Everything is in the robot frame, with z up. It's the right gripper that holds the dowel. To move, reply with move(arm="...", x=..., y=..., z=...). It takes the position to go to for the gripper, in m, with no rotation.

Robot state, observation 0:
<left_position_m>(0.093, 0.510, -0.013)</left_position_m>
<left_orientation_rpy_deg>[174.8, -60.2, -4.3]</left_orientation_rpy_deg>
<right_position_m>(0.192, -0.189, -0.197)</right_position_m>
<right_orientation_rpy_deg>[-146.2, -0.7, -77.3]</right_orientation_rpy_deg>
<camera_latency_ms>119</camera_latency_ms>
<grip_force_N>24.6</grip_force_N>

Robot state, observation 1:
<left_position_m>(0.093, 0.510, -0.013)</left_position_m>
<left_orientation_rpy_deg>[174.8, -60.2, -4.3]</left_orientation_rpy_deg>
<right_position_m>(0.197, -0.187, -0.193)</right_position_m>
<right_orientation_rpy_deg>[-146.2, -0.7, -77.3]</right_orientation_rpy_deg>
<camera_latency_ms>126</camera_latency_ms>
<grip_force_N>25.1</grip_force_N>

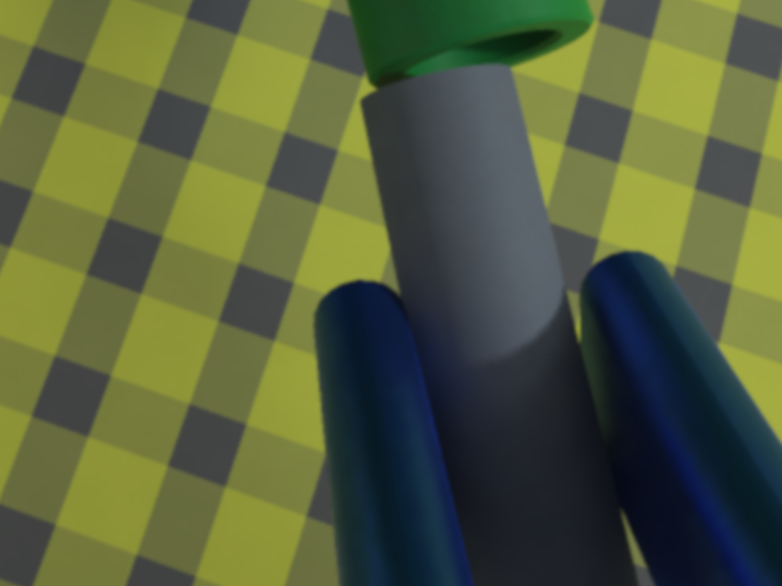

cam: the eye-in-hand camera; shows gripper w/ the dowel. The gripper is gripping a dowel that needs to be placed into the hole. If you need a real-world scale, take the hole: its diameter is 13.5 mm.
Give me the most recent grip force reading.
25.1 N
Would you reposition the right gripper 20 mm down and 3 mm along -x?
move(arm="right", x=0.194, y=-0.187, z=-0.213)
